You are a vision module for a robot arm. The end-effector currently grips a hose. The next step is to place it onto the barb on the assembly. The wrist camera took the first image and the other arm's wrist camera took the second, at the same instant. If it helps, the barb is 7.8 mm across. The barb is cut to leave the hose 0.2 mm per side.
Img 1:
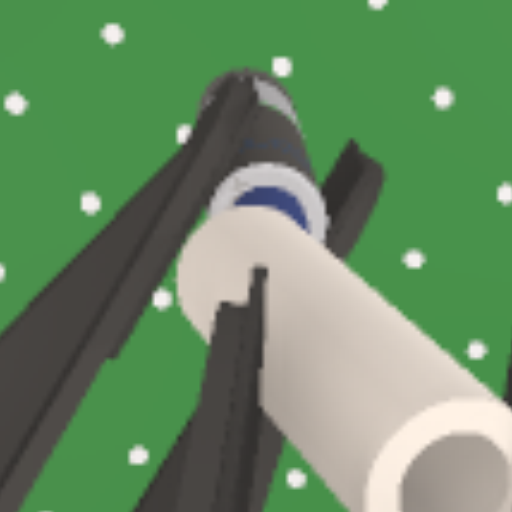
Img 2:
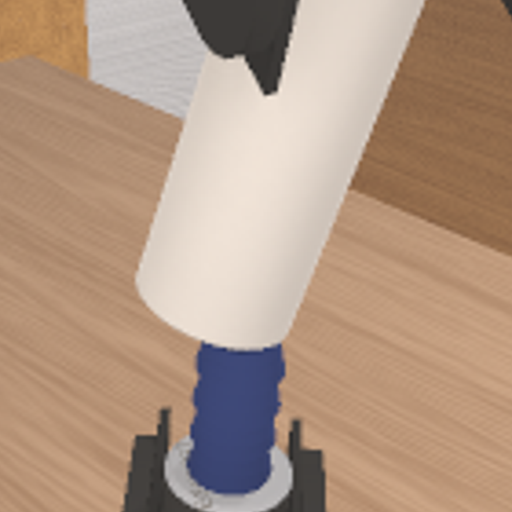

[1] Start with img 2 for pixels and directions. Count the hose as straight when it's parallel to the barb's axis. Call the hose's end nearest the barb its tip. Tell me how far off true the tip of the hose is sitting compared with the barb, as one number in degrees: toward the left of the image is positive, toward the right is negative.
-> 13°
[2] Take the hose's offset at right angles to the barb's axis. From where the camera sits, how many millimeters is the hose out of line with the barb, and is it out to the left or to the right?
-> 2.8 mm, to the left
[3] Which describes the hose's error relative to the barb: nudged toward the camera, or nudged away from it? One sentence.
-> It's nudged toward the camera.
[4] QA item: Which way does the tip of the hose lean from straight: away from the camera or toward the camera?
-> The tip leans 7° toward the camera.
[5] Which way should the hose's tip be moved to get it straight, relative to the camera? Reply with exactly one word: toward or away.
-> away
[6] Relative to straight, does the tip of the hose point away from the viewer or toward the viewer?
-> toward
